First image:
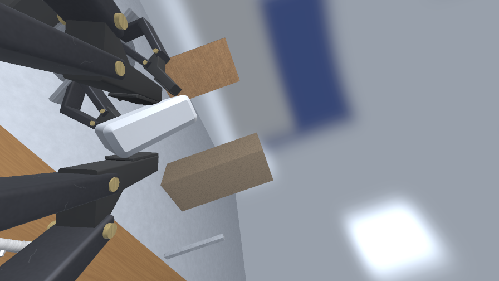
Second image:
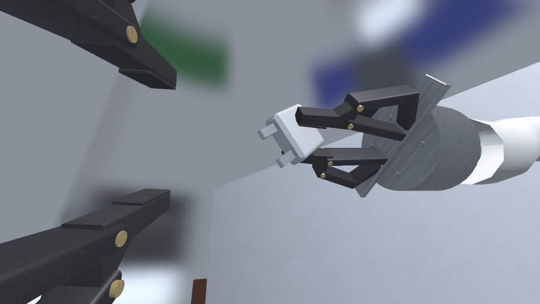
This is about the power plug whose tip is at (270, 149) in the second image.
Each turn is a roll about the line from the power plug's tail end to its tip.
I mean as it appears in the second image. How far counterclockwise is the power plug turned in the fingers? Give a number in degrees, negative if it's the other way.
-30.0
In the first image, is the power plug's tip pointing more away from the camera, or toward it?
Away
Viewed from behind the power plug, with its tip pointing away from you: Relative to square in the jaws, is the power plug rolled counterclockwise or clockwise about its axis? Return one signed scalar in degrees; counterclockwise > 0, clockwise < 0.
30.0
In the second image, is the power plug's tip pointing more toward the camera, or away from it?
Toward
